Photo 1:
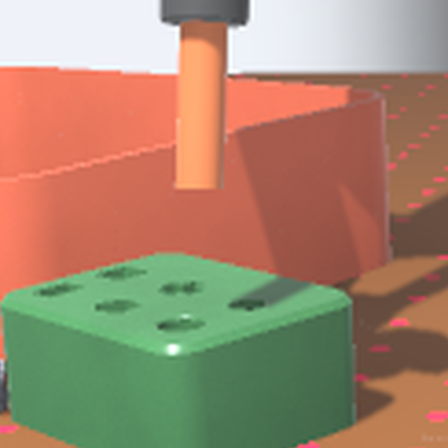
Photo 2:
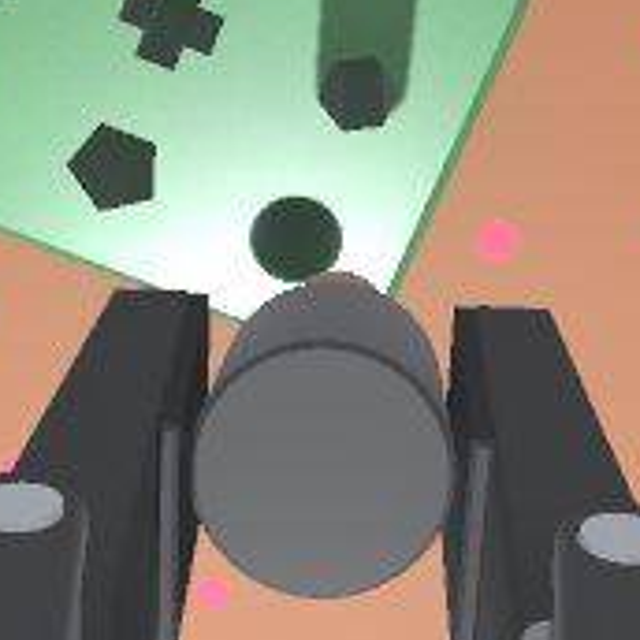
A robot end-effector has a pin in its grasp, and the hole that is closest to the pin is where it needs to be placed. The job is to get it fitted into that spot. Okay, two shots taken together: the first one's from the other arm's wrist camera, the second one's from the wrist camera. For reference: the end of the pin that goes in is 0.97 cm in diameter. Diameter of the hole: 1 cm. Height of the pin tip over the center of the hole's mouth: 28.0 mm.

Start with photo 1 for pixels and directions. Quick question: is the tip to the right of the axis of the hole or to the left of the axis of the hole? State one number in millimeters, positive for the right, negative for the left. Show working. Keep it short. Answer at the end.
Tip at (199, 188), hole at (180, 324)
Gap along the axis ≈ 28.0 mm
Pushed straight in, it lands at (207, 323)
Its miss has a component of 27.0 px to the right
Scale that way ≈ 4.87 px/mm
Offset = 27.0 / 4.87 = 5.5 mm
=> +5.5
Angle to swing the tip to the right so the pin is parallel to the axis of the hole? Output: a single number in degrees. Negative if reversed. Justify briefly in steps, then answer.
Tip at (199, 188)
30 mm back along its center line: (203, 38)
If it were straight, that would be at (189, 39)
The difference has a component of 14.6 px to the right
At about 5.04 px/mm, that's 14.6 / 5.04 = 2.9 mm
Its back end leans asin(2.9 / 30) = 6° that way, so its tip points to the left
=> +6
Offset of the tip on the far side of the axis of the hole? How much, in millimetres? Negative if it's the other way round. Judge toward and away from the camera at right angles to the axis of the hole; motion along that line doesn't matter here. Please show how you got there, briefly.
Photo 1: tip at (199, 188), hole at (180, 324)
Photo 2: tip at (339, 318), hole at (296, 239)
Let g be the gap along the axis, d the offset away from photo 1's camera, and s the offset to the right in photo 1
s ≈ 5.5 mm
In photo 1 it looks 26.6 mm out along the axis: 0.96 g + 0.27 d = 26.6
In photo 2 it looks 7.3 mm out along the axis: 0.34 g - 0.77 d - 0.54 s = 7.3
Solving: g = 28.0 mm, d = -1.0 mm
=> -1.0
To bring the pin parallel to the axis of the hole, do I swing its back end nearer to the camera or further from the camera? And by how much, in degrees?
Nearer, 11°
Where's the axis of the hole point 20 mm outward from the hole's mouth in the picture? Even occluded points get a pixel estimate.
(174, 228)
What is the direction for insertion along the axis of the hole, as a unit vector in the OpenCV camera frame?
[0.08, 0.94, 0.33]
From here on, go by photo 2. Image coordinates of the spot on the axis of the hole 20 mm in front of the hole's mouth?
(289, 304)
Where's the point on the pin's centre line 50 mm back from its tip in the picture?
(325, 438)
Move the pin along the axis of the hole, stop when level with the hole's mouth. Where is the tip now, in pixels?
(343, 225)
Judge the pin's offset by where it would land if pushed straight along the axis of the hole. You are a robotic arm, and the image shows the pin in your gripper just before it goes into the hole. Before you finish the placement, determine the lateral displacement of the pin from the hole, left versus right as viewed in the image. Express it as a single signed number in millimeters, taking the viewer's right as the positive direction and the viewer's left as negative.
+5.2 mm
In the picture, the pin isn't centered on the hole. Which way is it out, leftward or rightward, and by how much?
Rightward, 5.2 mm
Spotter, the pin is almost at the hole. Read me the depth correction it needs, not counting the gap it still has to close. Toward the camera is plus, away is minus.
-2.1 mm
